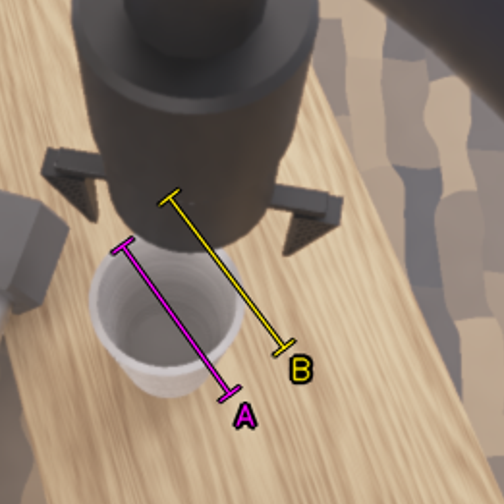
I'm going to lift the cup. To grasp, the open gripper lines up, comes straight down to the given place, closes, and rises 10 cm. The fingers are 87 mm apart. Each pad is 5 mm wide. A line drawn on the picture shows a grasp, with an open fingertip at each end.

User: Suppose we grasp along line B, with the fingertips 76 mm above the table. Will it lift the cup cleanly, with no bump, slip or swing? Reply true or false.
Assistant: false
